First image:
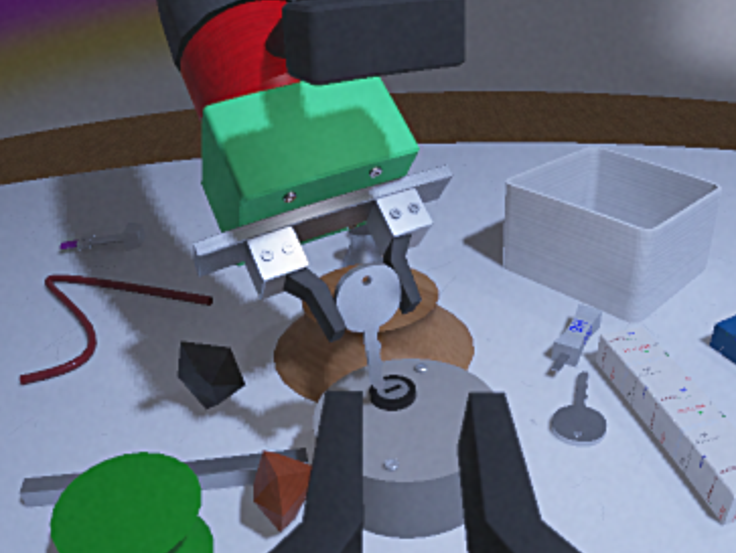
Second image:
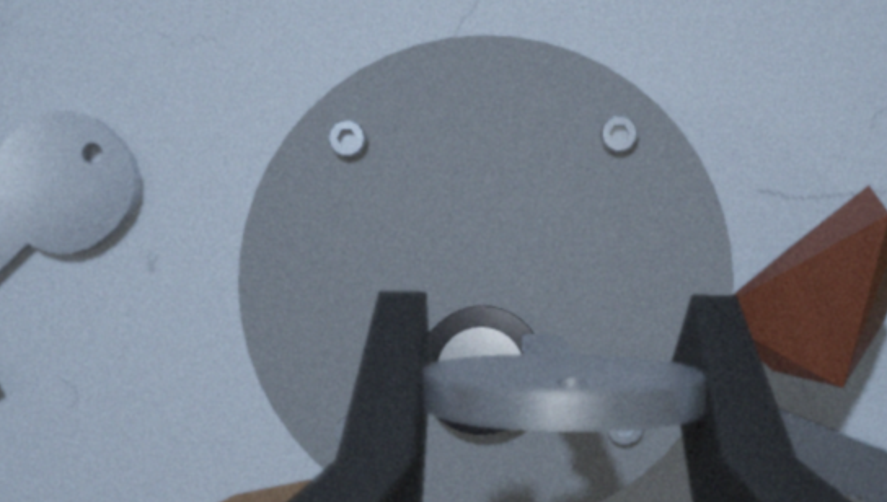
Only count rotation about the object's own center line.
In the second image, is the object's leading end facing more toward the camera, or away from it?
away
